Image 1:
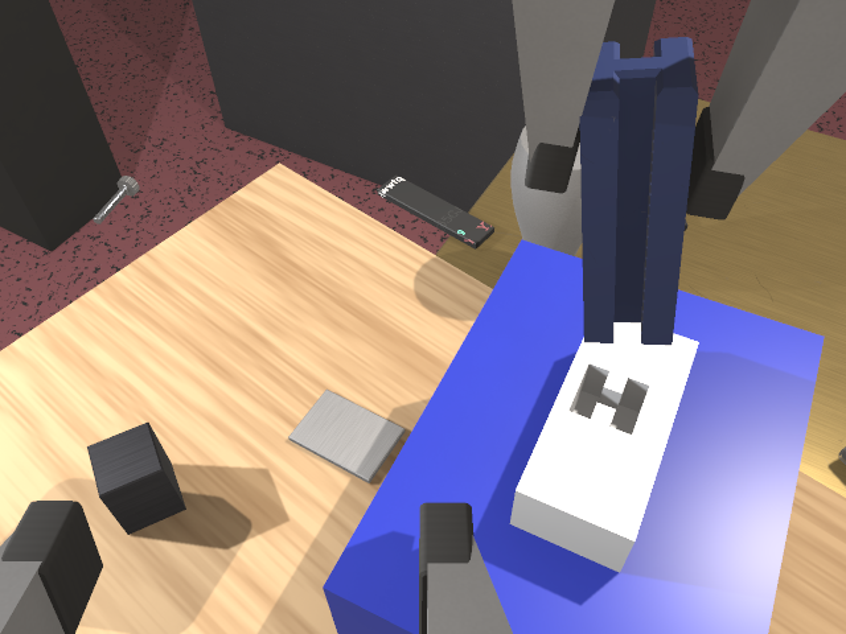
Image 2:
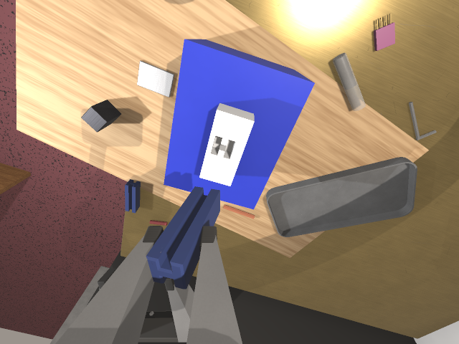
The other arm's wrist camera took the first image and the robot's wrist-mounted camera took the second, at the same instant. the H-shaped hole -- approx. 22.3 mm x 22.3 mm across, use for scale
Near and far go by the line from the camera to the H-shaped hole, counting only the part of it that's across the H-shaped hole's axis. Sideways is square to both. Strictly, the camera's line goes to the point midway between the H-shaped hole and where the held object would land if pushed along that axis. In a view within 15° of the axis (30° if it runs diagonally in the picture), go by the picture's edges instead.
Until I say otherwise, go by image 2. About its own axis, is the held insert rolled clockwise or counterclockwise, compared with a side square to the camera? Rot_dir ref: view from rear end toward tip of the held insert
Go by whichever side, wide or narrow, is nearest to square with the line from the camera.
counterclockwise
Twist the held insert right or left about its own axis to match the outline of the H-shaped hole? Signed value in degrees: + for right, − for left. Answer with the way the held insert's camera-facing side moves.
16
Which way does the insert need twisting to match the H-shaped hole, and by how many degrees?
Clockwise, 16°
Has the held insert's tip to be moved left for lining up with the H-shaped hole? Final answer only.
no
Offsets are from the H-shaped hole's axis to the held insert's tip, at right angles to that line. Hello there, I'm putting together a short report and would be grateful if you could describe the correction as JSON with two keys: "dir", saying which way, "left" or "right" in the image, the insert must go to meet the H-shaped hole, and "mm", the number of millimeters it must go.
{"dir": "right", "mm": 1.7}
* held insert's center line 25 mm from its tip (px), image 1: (630, 247)
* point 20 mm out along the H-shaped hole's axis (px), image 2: (220, 156)
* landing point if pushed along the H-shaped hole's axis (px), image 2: (217, 161)
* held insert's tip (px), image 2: (208, 198)
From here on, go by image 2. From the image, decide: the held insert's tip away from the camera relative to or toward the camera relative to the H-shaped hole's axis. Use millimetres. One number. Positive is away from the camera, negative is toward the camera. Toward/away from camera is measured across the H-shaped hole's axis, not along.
18.3
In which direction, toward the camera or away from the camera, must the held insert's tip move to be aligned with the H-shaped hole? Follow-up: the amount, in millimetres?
toward, 18.3 mm
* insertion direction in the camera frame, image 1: [0.02, 0.65, 0.76]
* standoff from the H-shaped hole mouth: 64.8 mm
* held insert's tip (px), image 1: (627, 316)
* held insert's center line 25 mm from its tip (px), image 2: (197, 217)
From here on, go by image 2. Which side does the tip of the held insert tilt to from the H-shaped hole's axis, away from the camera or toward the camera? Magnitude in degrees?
away, 1°
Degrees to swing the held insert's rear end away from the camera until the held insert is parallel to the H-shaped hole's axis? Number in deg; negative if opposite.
1
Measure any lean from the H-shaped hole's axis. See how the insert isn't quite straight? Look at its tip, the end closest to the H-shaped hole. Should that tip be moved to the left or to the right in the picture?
Left
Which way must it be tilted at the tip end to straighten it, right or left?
left
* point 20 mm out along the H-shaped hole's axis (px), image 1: (620, 364)
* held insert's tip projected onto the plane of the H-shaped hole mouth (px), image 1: (590, 438)
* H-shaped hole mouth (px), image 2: (222, 147)
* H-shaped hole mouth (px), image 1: (609, 398)
